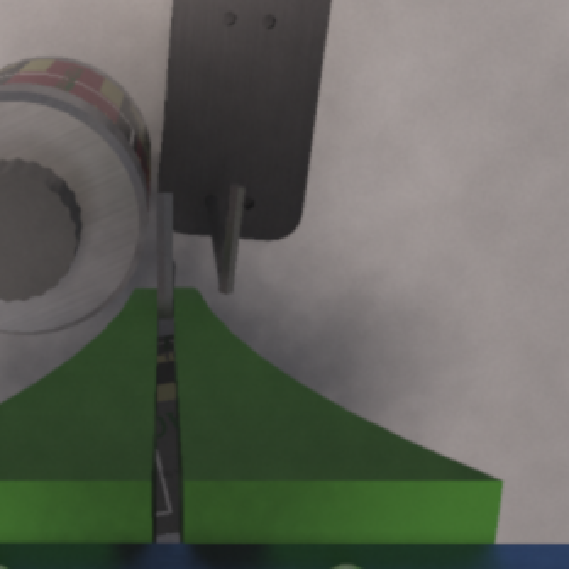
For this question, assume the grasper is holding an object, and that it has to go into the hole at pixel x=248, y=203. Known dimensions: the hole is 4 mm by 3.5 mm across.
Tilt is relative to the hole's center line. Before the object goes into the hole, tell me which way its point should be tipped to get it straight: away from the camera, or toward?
Toward
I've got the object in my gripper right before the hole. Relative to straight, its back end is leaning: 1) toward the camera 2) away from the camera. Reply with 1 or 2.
1
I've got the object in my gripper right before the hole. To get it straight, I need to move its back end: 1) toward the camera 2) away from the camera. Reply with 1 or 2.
2
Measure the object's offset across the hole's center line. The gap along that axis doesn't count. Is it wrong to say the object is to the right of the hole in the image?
Yes
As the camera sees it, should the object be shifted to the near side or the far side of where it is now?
the near side
